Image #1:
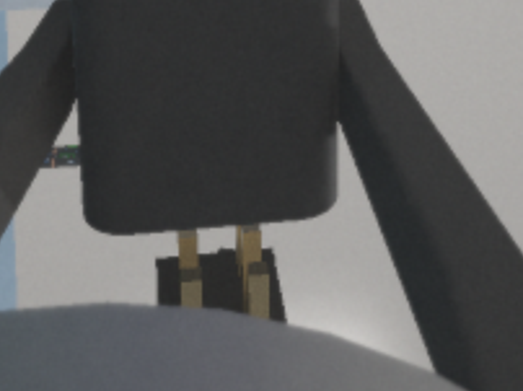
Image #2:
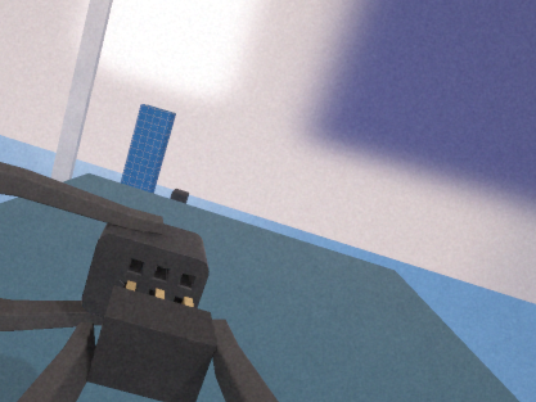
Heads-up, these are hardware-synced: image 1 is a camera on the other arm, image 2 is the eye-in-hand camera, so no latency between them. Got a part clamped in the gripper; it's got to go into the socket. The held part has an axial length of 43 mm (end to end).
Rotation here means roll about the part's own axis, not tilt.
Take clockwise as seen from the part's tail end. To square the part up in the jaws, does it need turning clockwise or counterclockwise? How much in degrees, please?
Counterclockwise, 18.5°

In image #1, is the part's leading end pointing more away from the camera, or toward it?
Toward
